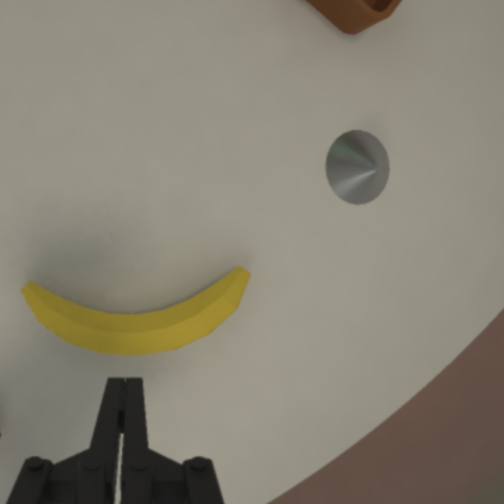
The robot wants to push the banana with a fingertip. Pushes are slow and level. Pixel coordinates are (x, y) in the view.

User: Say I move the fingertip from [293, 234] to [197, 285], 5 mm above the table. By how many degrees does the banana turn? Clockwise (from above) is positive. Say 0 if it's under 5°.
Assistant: 0
